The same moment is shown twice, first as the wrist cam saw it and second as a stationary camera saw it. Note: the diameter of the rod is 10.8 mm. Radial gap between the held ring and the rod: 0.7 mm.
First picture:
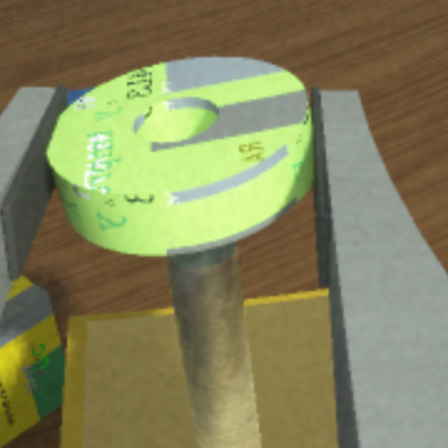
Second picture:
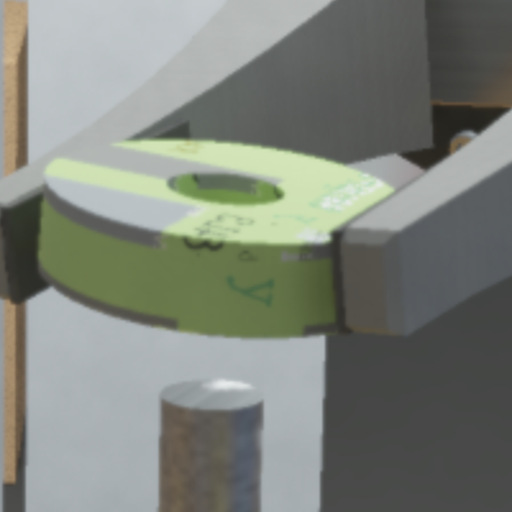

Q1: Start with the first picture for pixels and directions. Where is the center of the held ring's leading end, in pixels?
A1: (189, 177)
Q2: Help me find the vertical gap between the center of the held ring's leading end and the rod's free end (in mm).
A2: 12.3 mm
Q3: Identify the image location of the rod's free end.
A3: (200, 245)
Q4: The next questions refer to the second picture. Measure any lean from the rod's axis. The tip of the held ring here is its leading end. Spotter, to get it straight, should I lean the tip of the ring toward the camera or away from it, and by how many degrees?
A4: Toward the camera, 3°
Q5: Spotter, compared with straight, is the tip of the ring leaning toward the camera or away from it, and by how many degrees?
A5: Away from the camera, 3°
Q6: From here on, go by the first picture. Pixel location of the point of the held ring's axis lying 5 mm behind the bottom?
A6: (182, 148)
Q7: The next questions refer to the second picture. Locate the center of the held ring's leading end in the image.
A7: (216, 280)
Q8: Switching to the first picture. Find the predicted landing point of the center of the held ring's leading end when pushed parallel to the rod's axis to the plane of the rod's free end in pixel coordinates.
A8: (198, 245)
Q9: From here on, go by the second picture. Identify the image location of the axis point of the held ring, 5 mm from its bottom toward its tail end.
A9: (221, 233)
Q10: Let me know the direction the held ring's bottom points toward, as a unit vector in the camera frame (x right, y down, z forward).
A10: [-0.09, 0.95, 0.31]
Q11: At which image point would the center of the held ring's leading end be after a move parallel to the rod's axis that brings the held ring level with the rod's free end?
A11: (213, 394)
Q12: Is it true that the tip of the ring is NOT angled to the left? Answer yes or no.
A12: no
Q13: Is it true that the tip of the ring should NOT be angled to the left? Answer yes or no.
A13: yes
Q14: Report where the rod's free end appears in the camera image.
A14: (212, 394)
